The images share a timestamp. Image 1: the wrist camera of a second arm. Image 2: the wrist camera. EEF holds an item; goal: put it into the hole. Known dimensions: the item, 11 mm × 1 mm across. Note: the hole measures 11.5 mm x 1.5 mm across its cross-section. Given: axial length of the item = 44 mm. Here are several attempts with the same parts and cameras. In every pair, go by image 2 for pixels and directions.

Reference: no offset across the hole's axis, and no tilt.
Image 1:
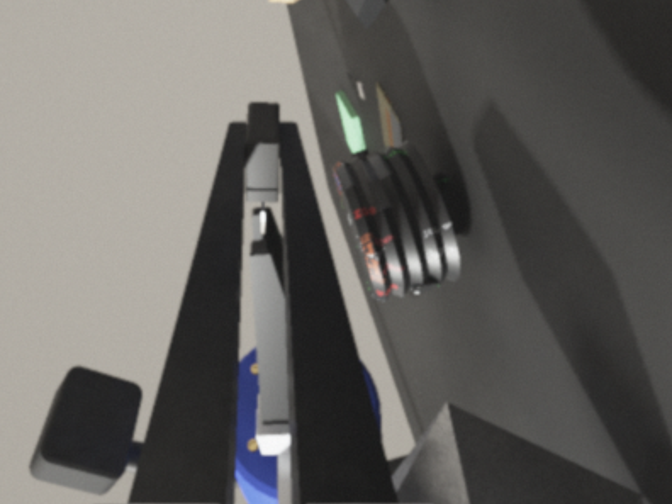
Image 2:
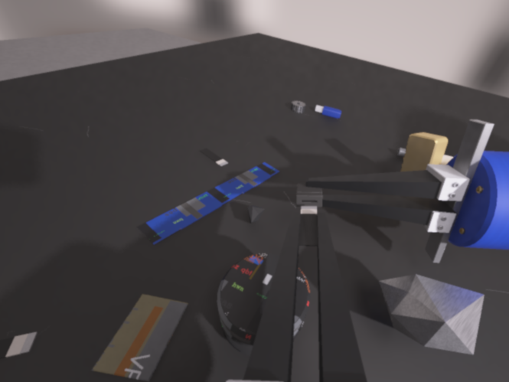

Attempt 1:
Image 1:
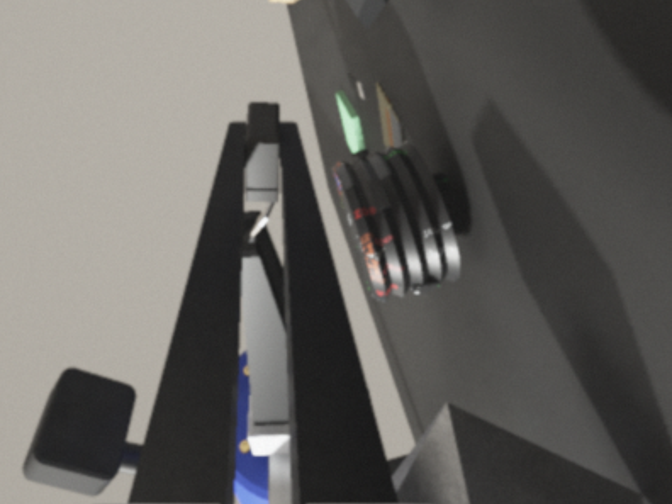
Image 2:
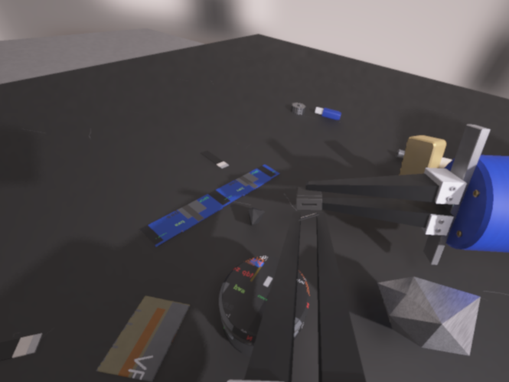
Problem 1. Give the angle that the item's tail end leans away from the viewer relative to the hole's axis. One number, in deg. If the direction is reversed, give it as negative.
-30
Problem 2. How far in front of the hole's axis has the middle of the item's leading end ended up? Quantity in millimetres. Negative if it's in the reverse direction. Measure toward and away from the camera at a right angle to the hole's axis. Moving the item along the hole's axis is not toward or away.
-2.6
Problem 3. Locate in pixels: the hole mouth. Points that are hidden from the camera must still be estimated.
[308, 204]
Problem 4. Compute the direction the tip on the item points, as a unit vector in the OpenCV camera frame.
[0.02, 0.03, 1.00]

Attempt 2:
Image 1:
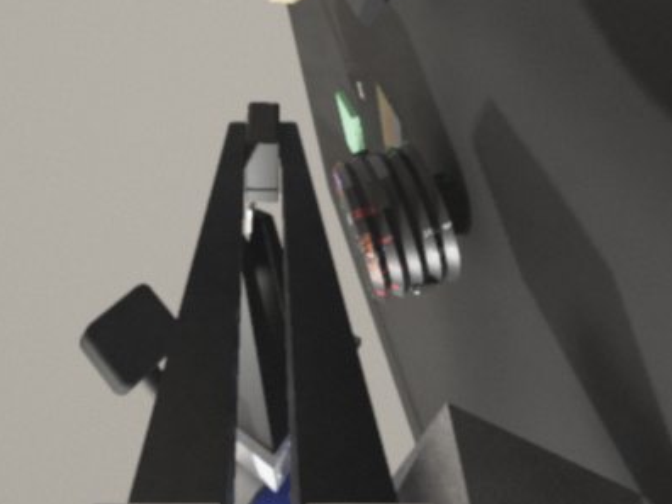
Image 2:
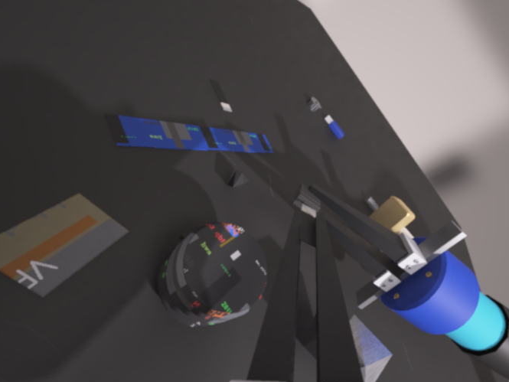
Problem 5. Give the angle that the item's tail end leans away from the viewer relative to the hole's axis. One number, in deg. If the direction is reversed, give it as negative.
-3
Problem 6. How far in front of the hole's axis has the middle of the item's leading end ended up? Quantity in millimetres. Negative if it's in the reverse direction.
3.0
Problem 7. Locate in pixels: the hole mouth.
[306, 205]
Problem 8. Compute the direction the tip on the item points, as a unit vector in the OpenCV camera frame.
[0.04, -0.42, 0.90]

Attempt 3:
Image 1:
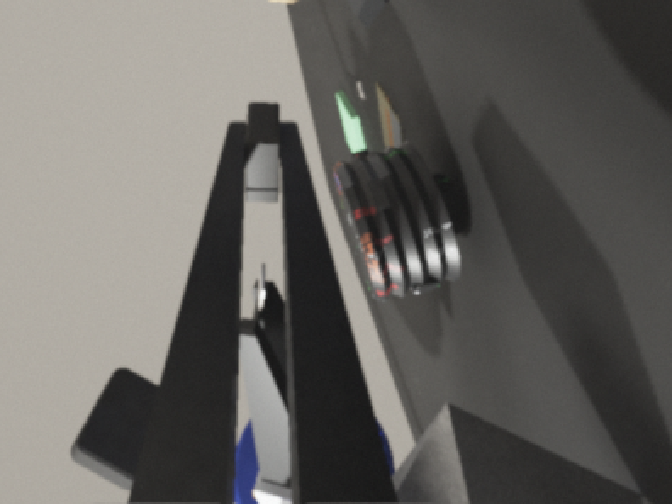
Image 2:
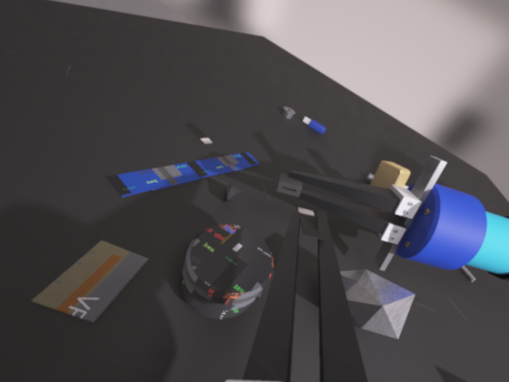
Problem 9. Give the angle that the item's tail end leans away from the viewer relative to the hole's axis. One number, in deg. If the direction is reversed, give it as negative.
-7
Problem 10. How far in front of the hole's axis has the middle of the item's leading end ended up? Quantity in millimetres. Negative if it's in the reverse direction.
-3.6
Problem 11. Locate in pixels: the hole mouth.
[289, 189]
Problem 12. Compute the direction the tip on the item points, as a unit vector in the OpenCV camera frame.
[-0.09, -0.31, 0.95]

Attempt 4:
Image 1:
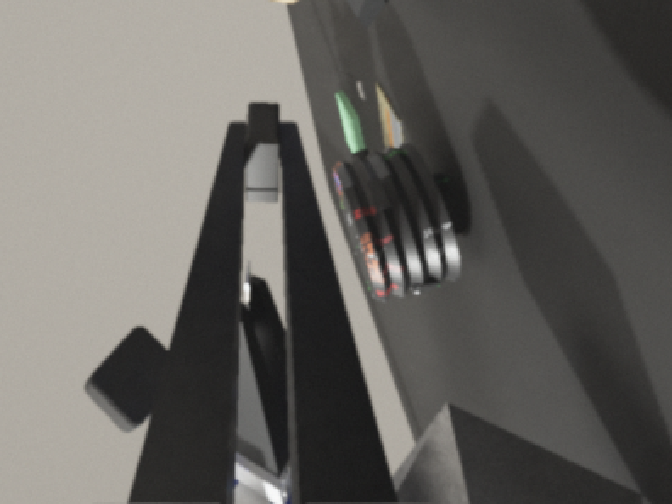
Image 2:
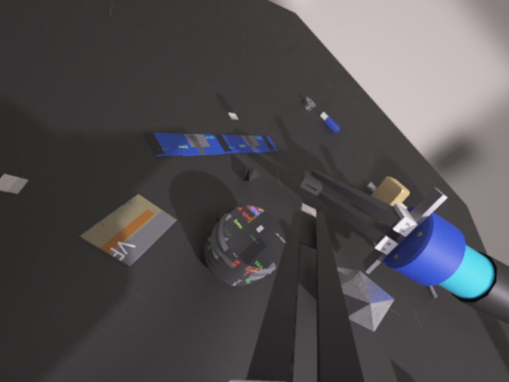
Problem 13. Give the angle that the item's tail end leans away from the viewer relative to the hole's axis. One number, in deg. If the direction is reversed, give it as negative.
0
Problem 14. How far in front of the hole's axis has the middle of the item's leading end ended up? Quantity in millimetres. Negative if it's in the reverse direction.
7.5
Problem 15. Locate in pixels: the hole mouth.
[310, 187]
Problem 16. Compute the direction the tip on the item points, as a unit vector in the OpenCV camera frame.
[0.03, -0.47, 0.88]

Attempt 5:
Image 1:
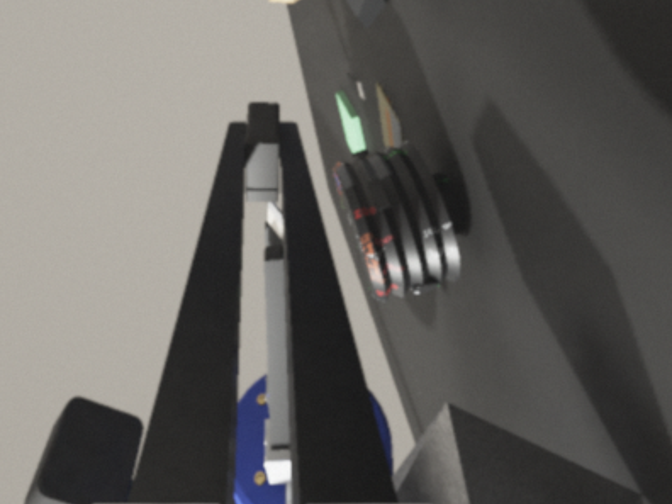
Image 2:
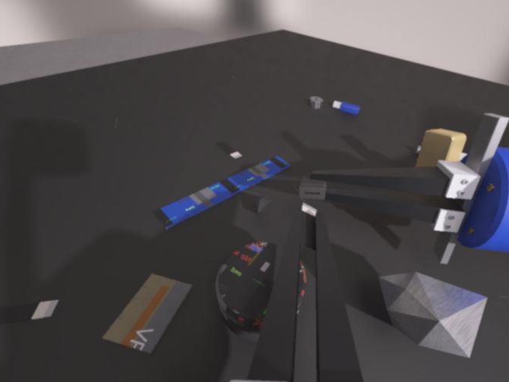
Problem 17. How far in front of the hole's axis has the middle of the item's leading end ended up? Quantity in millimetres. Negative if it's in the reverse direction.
-4.6
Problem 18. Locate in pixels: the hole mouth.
[311, 193]
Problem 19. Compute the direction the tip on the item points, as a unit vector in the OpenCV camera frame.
[0.06, -0.48, 0.88]
